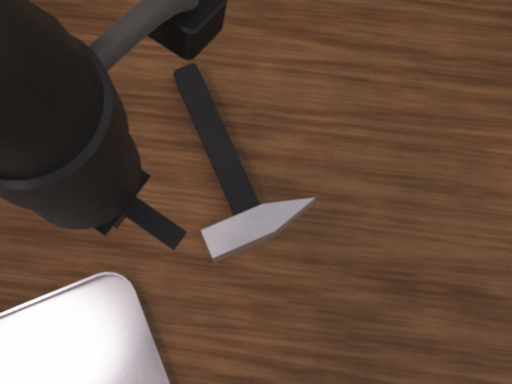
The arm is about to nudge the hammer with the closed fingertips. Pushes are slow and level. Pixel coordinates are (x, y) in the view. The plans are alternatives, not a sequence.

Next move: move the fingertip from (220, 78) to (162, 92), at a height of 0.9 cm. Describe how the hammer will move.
It slides, and turns counterclockwise by about 20° (seen from above).

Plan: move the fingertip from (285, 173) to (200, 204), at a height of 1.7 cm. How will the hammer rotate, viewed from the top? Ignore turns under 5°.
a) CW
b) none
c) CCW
c

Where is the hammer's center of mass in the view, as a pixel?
(247, 220)

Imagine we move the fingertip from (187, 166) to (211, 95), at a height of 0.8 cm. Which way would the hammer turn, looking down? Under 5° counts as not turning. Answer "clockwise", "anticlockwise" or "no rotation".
clockwise

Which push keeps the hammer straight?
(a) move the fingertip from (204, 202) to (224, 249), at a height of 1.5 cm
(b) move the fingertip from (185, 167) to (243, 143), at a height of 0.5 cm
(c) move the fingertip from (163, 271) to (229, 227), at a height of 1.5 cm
(c)

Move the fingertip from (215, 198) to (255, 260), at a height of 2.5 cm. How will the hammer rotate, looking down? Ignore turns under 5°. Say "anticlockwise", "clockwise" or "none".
anticlockwise

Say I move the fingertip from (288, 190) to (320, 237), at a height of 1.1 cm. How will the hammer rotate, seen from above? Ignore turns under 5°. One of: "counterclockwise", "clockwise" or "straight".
clockwise

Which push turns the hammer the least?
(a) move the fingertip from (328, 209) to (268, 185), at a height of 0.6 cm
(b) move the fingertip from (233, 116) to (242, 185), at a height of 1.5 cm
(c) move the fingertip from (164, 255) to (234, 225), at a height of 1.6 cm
(c)
